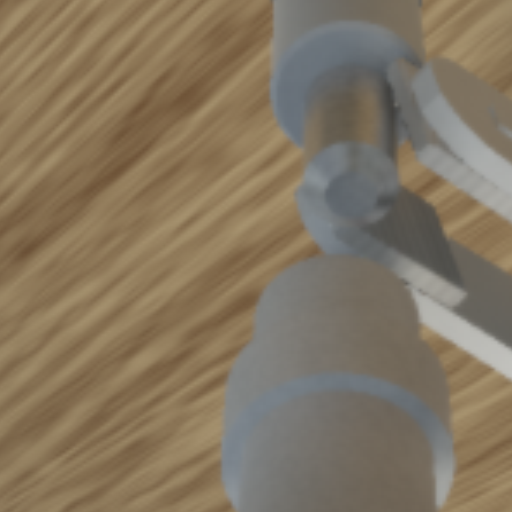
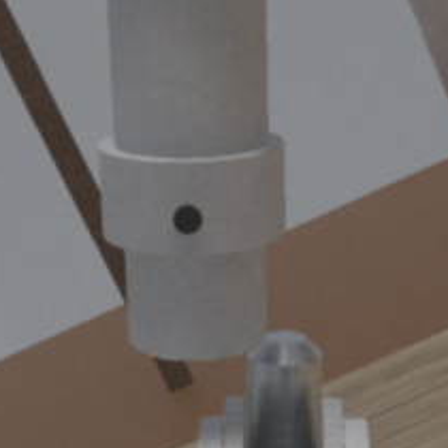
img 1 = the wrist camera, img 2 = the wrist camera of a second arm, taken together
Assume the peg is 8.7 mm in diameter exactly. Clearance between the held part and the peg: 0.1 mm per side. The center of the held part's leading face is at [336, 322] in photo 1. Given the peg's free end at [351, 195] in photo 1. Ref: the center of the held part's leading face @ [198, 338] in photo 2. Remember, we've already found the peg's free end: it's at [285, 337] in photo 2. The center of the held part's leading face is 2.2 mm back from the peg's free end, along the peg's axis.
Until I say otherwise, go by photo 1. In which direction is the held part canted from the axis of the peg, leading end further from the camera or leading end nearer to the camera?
Nearer

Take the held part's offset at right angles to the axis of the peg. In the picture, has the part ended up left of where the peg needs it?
Yes

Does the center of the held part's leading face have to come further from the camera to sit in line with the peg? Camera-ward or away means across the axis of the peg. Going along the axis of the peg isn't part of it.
No
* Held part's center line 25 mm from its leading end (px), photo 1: [337, 490]
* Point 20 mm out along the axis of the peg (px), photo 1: [353, 314]
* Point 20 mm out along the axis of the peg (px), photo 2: [287, 167]
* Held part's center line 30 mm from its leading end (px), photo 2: [189, 64]
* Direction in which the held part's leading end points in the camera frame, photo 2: [0.01, 0.95, 0.32]
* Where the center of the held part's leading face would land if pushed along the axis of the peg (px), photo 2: [198, 356]
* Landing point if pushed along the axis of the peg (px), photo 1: [336, 309]
